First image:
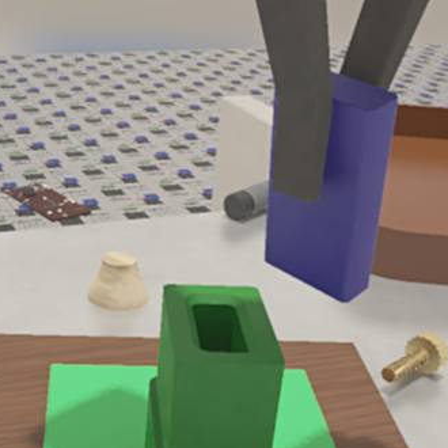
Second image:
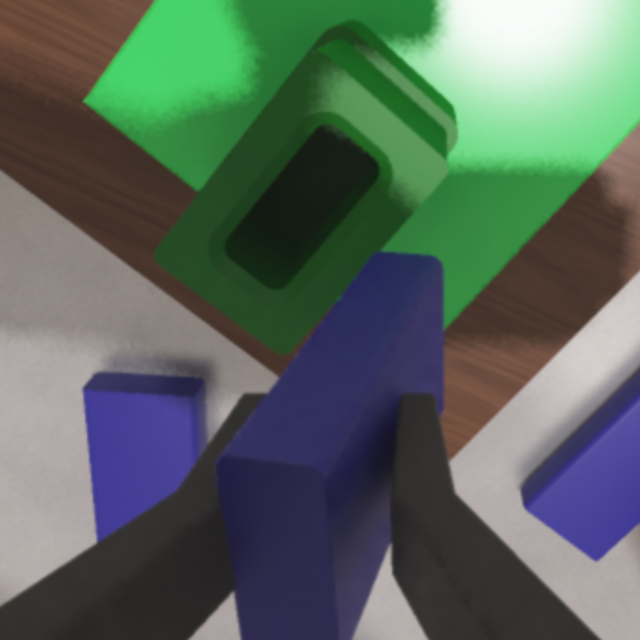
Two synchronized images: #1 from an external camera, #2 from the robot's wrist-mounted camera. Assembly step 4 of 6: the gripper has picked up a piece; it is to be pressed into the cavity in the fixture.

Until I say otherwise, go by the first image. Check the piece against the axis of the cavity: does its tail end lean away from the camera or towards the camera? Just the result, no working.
Towards

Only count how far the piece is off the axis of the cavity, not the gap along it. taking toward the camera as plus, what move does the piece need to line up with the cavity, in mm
+5.1 mm

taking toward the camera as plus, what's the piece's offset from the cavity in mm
-5.1 mm

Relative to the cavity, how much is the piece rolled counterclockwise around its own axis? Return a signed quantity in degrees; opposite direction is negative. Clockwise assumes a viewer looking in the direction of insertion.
40.9

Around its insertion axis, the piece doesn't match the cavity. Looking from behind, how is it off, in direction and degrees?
Counter-clockwise by 40.9°

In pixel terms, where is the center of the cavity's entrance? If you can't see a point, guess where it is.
[219, 321]

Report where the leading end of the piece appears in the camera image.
[314, 272]

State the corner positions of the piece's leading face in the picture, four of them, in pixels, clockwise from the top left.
[260, 260], [287, 243], [371, 285], [345, 305]

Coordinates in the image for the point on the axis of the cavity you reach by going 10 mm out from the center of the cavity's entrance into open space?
[223, 284]

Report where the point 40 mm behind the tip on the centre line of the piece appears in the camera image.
[331, 121]

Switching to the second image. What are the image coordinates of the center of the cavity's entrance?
[298, 213]

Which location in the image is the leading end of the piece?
[408, 336]

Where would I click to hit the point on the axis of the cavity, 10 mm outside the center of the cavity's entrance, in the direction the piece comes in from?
[287, 231]

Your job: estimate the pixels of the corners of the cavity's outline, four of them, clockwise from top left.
[323, 118], [385, 171], [275, 300], [214, 253]

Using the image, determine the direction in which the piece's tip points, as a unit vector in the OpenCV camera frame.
[0.19, -0.45, 0.87]

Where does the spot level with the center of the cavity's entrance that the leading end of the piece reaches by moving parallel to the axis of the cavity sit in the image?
[411, 303]

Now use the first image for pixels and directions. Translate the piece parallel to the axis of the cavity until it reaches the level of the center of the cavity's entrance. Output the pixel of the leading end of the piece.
[306, 323]
